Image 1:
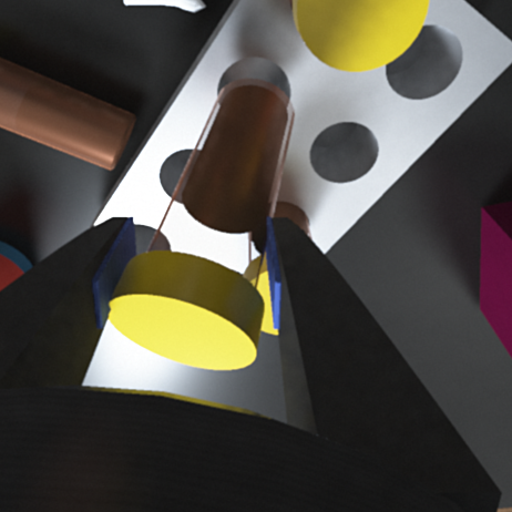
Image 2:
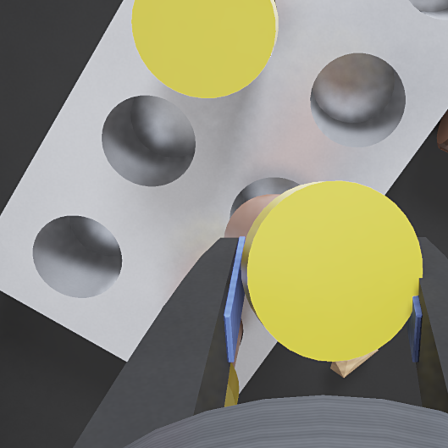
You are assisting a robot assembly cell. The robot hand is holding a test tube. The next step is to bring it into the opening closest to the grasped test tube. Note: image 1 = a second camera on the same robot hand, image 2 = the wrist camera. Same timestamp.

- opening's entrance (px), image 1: (253, 93)
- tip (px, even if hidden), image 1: (255, 110)
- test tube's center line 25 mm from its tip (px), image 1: (238, 159)
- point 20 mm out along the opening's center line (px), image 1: (255, 112)
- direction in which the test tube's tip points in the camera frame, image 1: [0.22, -0.67, 0.71]
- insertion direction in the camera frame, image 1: [0.00, -0.44, 0.90]
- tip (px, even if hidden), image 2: (271, 241)
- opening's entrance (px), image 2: (275, 220)
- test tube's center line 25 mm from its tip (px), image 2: (285, 248)
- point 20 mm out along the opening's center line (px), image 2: (270, 243)
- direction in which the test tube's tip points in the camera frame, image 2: [-0.22, 0.00, 0.98]
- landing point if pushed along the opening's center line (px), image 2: (275, 220)
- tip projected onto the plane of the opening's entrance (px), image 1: (253, 93)

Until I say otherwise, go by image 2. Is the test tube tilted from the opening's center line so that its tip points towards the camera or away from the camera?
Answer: away

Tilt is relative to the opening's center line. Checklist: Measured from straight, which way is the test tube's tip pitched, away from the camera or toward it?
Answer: The tip is pitched 19.5° away from the camera.

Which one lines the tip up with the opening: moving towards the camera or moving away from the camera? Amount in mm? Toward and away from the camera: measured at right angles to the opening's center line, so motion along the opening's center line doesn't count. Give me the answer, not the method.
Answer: 0.0 mm

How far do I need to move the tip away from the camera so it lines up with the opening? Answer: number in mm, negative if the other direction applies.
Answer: 0.0

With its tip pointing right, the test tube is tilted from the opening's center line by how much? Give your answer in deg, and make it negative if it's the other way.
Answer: -9.4

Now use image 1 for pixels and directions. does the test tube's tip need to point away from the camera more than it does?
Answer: yes

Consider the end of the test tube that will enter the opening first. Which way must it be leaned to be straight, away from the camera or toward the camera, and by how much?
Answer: Away from the camera, 16.2°
